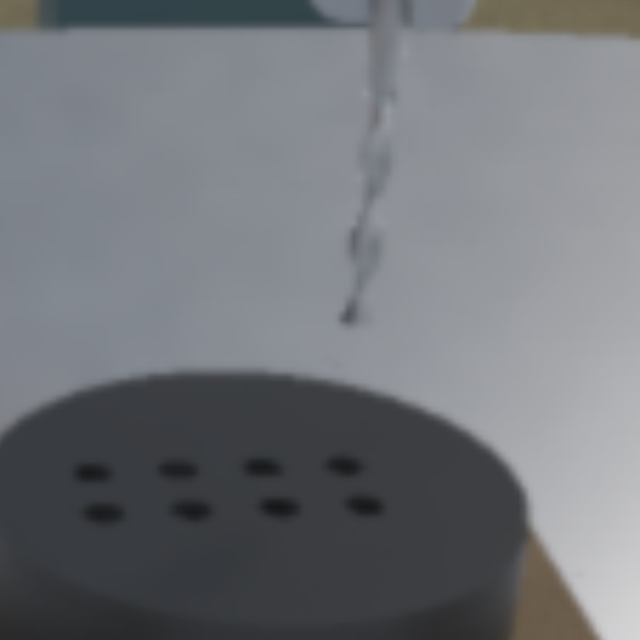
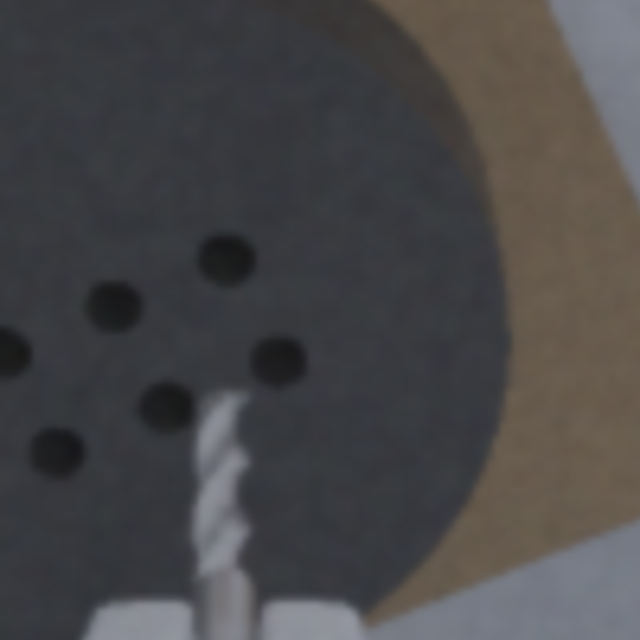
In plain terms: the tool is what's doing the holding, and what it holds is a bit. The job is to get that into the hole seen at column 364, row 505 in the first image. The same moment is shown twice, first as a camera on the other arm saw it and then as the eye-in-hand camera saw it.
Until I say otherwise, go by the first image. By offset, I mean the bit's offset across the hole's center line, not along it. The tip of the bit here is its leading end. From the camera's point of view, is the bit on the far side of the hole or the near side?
The far side

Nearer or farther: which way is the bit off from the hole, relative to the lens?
Farther

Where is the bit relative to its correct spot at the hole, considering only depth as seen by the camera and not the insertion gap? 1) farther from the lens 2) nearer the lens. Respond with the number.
1

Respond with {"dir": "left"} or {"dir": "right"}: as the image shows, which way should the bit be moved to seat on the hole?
{"dir": "right"}

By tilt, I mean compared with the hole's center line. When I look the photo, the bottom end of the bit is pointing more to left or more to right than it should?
left

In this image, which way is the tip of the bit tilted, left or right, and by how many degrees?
Left, 2 degrees

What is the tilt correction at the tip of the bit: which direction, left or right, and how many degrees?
Right, 2°
